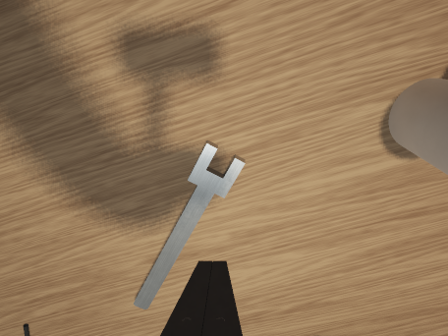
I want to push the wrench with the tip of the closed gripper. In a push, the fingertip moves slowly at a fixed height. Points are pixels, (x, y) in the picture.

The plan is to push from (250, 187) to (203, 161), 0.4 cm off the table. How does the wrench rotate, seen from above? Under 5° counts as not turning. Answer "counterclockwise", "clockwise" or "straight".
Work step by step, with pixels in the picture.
In the picture, it goes mostly left.
The center of mass is at (182, 230).
The push's line passes above the center of mass.
Pushing left, above the center of mass, turns it counterclockwise.
Answer: counterclockwise
